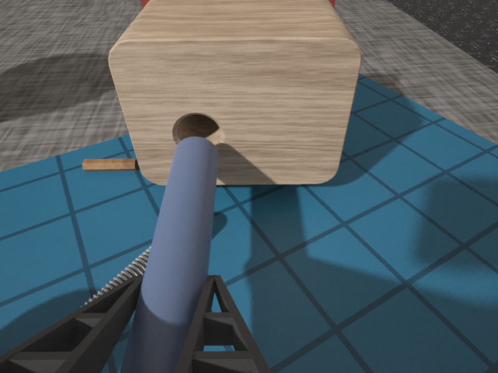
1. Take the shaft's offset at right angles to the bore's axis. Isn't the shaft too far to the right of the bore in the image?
Yes

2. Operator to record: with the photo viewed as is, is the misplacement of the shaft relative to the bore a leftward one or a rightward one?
Rightward

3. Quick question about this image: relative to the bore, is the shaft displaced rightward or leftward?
It's displaced rightward.

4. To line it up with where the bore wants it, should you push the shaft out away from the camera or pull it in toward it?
Pull in

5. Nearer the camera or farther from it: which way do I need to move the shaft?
Nearer the camera.

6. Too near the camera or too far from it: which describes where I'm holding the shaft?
Too far from it.
